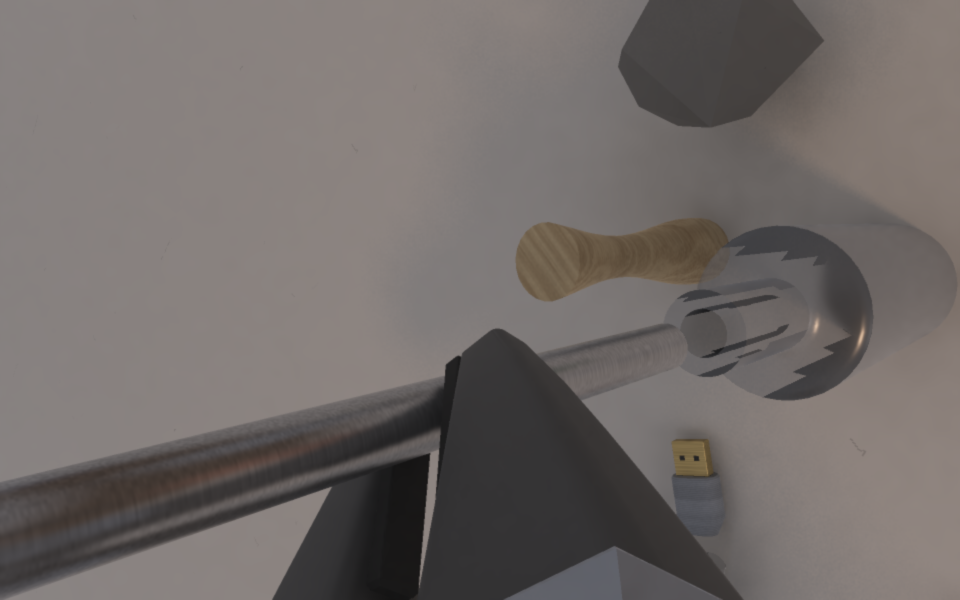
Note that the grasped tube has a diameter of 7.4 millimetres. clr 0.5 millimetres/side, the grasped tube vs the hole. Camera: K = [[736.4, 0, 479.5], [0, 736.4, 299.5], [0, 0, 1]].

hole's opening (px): (703, 333)
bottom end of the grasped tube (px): (665, 346)
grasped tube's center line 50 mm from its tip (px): (445, 410)
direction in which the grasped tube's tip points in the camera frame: [0.66, -0.09, 0.75]
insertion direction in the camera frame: [0.66, -0.08, 0.75]
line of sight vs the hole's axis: 26 degrees
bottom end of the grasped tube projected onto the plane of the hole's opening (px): (697, 337)
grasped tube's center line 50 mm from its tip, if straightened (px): (444, 407)

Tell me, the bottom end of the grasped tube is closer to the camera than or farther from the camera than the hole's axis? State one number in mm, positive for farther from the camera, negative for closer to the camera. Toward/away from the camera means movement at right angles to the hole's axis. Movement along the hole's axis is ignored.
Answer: 1

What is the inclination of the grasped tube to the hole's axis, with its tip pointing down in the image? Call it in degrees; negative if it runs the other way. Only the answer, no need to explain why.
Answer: 0

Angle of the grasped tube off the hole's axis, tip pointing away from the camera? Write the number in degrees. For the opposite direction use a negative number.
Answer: 0
